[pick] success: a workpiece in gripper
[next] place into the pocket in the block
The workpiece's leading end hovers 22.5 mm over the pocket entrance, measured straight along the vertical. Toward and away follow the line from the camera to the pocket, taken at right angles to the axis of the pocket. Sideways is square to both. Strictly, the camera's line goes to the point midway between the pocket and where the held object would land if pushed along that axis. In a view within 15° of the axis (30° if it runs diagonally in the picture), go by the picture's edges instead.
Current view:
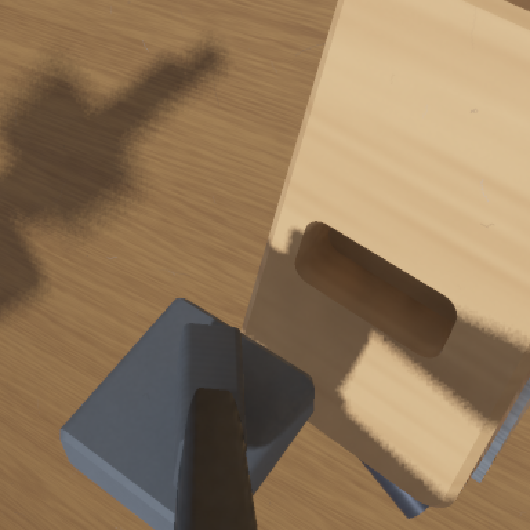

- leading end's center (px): (246, 350)
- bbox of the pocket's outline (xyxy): [290, 214, 463, 365]
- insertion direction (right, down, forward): [0.62, -0.36, 0.70]
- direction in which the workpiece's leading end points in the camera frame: [0.61, -0.61, 0.49]
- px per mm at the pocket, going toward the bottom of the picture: 6.3
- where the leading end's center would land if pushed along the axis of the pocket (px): (321, 281)
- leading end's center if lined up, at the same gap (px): (298, 361)
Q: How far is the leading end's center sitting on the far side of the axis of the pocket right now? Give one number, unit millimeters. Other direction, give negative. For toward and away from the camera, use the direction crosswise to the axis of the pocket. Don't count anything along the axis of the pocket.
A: 7.2
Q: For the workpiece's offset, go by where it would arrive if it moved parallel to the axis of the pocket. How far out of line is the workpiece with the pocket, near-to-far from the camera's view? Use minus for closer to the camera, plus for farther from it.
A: +7.2 mm
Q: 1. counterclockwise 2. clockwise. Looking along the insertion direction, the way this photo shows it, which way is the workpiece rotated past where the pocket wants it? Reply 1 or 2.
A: 1
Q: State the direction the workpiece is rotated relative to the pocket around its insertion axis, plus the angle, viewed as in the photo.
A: counterclockwise, 3.7°
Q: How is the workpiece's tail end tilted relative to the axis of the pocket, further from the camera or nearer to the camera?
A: further
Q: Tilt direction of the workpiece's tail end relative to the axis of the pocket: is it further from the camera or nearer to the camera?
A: further
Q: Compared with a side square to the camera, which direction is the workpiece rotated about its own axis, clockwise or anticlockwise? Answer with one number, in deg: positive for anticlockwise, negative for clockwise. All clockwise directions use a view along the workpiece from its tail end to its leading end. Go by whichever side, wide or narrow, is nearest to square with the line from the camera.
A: 19.9
